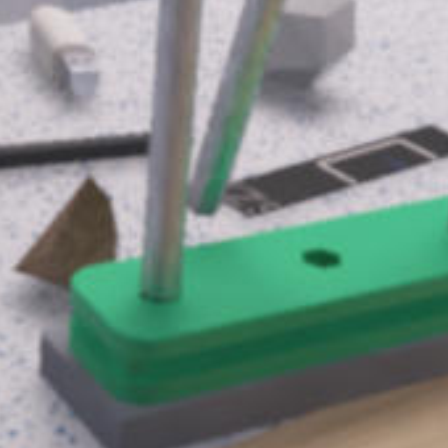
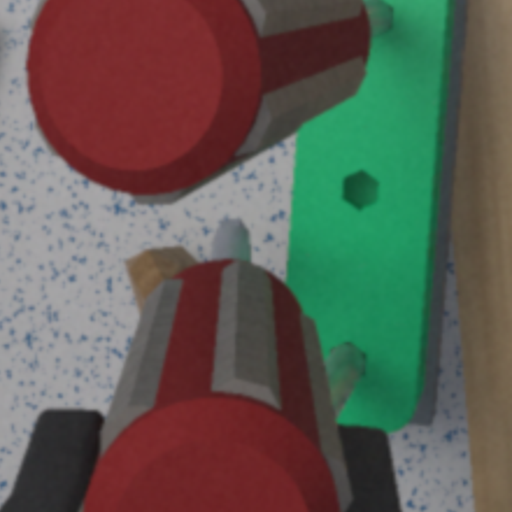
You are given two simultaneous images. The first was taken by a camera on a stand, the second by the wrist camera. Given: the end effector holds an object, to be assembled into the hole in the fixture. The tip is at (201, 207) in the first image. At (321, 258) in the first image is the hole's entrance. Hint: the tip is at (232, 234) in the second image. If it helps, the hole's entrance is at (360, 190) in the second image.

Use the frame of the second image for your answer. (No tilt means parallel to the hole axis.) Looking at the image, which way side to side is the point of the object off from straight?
Left
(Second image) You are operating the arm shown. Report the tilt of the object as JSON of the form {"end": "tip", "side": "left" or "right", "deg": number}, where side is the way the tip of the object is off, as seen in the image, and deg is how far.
{"end": "tip", "side": "left", "deg": 15}
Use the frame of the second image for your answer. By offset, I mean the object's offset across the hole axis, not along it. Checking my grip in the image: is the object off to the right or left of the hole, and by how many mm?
Left, 27 mm
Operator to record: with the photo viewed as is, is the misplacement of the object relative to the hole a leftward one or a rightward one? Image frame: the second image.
Leftward
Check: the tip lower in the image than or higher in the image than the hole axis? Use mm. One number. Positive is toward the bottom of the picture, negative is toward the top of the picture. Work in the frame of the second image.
10
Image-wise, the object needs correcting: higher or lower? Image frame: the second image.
Higher
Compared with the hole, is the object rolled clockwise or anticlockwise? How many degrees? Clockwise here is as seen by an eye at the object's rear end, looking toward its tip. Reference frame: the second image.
19 deg clockwise
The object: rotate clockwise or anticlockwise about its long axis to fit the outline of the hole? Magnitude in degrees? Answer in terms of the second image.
19 deg anticlockwise
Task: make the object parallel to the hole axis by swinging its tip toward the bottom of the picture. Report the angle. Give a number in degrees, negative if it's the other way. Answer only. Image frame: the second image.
-1
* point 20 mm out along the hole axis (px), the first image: (331, 166)
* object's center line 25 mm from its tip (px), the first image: (231, 111)
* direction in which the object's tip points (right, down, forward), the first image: [-0.25, 0.81, 0.54]
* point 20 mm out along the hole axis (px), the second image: (342, 208)
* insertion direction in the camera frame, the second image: [0.20, -0.03, 0.98]
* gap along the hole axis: 1 mm
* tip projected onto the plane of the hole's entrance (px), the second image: (233, 233)
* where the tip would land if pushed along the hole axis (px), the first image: (201, 212)
